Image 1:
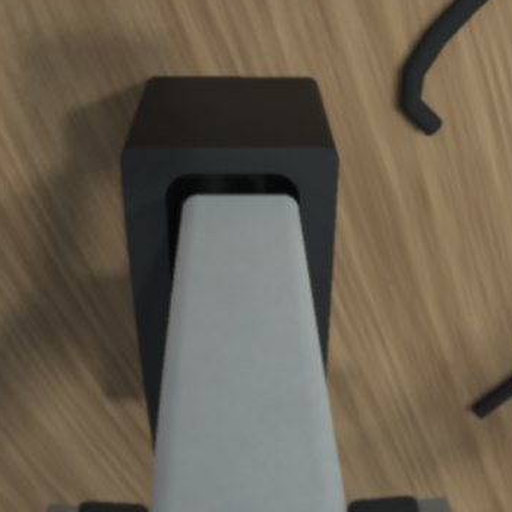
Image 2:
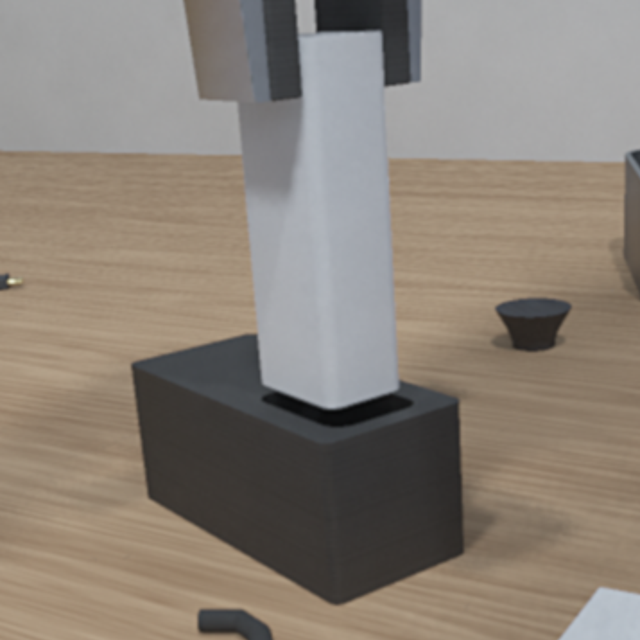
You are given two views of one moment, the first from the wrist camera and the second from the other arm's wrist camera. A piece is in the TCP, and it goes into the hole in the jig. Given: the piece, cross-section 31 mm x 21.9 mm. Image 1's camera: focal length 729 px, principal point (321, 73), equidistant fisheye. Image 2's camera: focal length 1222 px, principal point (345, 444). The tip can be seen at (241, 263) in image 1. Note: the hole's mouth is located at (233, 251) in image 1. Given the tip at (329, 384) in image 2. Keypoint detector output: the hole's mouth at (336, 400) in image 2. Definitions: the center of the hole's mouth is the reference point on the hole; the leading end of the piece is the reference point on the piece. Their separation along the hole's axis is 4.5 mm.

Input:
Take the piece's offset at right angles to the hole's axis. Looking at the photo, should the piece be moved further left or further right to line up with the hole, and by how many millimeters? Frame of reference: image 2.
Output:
Further right, 1.3 mm
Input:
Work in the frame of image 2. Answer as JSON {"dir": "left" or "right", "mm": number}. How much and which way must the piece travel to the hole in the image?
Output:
{"dir": "right", "mm": 1.3}
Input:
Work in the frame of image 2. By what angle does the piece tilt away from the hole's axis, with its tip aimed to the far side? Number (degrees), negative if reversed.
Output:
0
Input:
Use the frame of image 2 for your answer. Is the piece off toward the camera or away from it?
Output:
toward
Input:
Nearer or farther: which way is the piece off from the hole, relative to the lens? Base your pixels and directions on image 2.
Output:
Nearer
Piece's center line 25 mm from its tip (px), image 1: (242, 345)
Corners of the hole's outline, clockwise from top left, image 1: (163, 173), (300, 173), (296, 318), (173, 319)
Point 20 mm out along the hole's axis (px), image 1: (233, 311)
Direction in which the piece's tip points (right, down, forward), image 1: [-0.10, -0.33, 0.94]
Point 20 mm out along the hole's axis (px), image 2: (330, 321)
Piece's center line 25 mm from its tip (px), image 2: (322, 284)
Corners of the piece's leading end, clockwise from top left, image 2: (257, 382), (328, 362), (404, 387), (331, 409)
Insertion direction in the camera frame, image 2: [0.06, 0.93, 0.35]
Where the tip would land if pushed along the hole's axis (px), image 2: (330, 402)
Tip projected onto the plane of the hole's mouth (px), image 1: (241, 251)
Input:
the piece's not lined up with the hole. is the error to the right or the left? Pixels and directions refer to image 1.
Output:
to the right
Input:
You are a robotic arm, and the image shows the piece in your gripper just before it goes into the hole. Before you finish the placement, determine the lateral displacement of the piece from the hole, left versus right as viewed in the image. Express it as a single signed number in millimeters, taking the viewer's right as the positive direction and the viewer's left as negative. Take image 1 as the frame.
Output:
+1.6 mm
